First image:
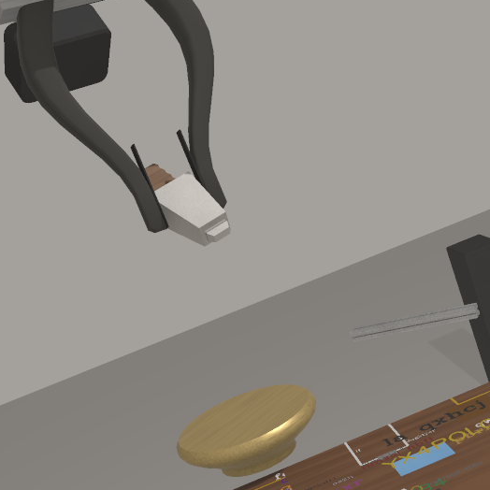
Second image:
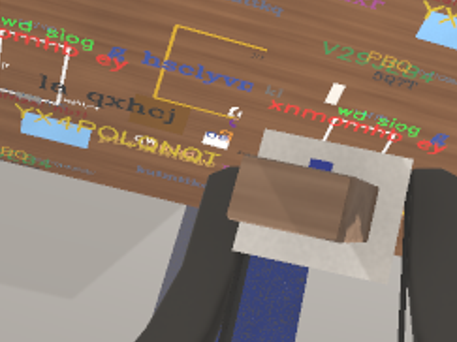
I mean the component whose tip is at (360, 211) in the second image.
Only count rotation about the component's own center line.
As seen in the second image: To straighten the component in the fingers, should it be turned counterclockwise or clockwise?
counterclockwise
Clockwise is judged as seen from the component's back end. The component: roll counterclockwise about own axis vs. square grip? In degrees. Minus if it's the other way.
-11
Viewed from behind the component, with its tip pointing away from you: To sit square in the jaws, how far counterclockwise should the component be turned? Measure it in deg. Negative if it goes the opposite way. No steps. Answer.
11
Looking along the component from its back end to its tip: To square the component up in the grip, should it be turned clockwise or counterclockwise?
counterclockwise
